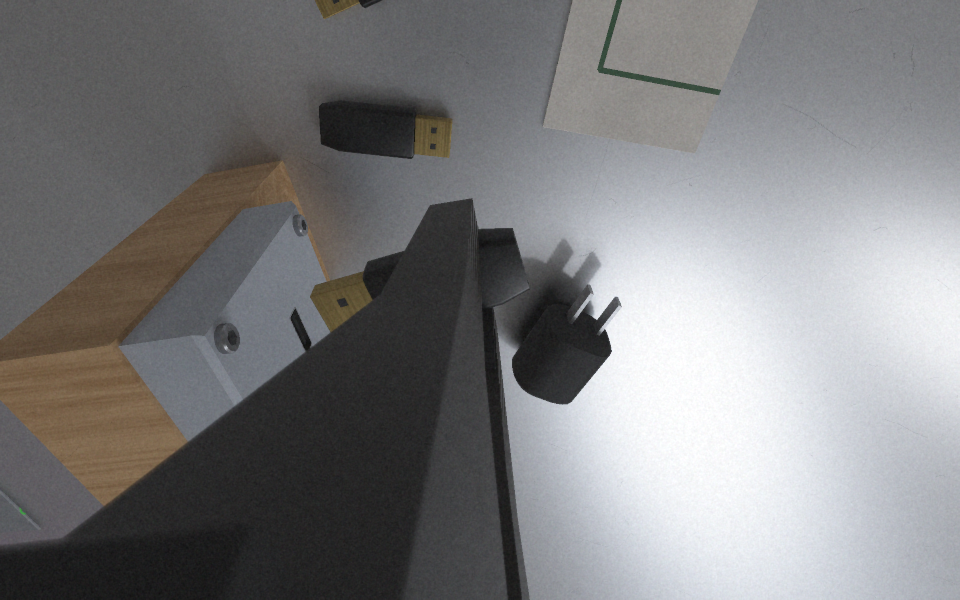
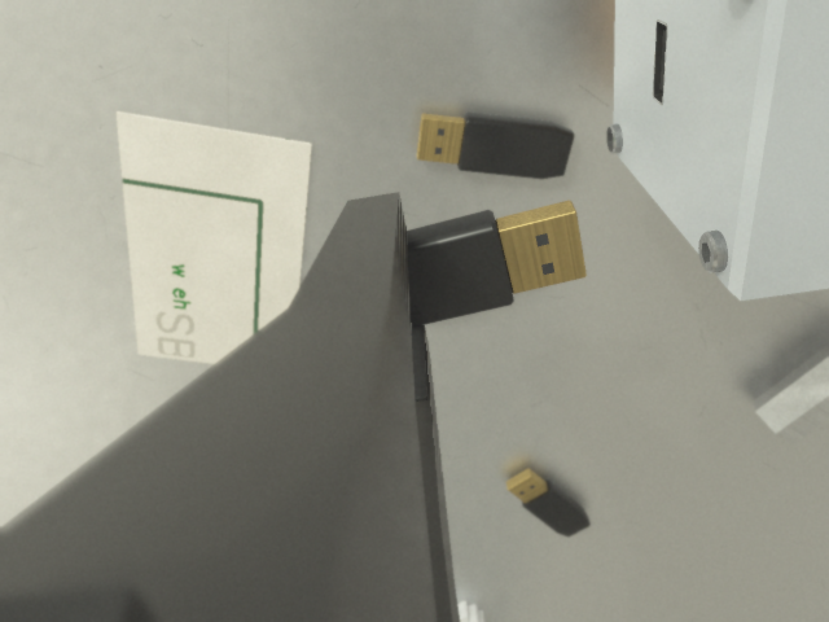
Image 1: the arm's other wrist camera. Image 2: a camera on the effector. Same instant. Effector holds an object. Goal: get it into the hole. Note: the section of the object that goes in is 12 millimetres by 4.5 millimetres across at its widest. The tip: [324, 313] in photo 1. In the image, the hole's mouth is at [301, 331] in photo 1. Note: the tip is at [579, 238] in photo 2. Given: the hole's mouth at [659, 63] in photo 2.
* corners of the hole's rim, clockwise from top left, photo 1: [295, 307], [311, 343], [306, 354], [289, 318]
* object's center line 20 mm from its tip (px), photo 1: [415, 288]
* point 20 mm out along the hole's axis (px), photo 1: [373, 320]
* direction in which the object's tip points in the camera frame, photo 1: [-0.96, 0.26, 0.13]
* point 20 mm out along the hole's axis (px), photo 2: [539, 84]
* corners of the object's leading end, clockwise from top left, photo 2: [570, 198], [576, 211], [587, 277], [581, 263]
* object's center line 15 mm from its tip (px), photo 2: [485, 261]
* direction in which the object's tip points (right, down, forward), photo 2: [0.96, -0.22, -0.18]
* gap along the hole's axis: 19 mm
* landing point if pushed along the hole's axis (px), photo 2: [701, 220]
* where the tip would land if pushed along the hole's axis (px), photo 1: [240, 326]
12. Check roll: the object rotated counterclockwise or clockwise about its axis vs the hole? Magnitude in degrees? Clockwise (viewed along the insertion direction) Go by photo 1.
0°
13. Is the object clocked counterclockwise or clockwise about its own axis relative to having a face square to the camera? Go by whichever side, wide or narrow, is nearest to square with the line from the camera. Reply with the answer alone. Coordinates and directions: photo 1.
counterclockwise
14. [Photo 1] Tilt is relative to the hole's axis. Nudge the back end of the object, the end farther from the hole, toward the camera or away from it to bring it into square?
Away from it
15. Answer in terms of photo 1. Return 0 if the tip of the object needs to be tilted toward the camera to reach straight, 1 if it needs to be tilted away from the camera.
0
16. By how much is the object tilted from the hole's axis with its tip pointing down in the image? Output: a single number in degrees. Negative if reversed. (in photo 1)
7
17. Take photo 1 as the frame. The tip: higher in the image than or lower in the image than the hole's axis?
higher
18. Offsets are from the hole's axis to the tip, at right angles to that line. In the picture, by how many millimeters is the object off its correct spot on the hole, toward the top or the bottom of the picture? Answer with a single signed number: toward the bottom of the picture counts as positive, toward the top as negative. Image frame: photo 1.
-3 mm
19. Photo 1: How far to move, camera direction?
28 mm away from the camera.
